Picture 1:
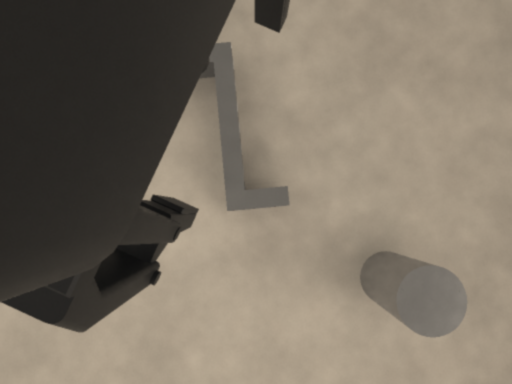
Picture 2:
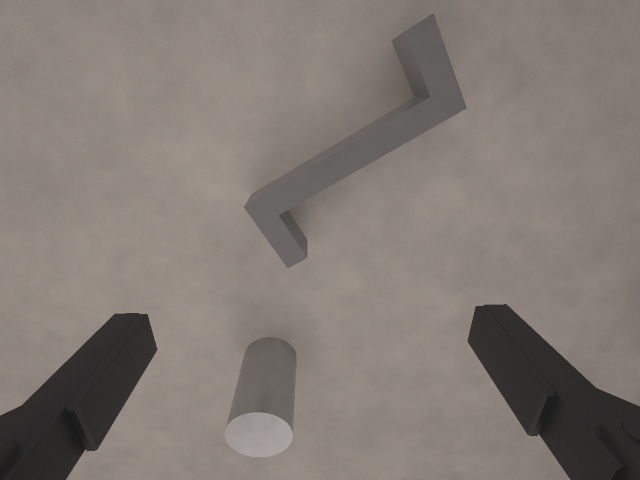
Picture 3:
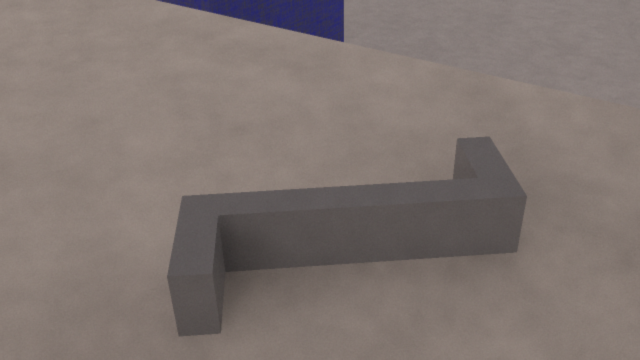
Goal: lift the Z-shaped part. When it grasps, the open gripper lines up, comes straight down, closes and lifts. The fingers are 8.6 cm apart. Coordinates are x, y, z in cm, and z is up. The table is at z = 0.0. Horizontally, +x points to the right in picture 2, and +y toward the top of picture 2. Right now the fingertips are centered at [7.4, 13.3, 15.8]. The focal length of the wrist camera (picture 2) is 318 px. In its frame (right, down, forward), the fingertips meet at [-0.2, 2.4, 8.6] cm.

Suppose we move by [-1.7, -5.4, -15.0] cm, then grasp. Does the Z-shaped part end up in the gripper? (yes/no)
no

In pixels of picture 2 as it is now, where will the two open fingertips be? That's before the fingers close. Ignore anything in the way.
[234, 256] and [345, 253]
